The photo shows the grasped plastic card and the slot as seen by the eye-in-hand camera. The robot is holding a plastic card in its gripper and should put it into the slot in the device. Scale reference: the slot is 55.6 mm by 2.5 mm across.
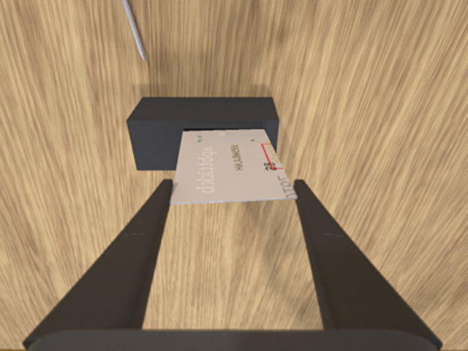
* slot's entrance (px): [225, 130]
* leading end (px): [223, 130]
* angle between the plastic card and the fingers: 10 degrees
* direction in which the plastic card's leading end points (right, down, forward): [-0.08, -0.47, 0.88]
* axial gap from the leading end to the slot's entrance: 3.6 mm
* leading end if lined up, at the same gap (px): [224, 132]
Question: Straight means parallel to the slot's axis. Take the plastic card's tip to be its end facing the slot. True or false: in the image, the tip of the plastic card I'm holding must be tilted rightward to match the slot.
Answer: True
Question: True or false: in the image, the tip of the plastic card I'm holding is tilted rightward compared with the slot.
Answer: False
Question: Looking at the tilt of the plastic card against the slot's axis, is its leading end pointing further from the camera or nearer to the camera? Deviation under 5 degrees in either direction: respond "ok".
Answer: further
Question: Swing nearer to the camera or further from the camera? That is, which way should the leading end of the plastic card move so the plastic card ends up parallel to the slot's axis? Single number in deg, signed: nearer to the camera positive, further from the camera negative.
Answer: +6
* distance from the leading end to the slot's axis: 1.3 mm
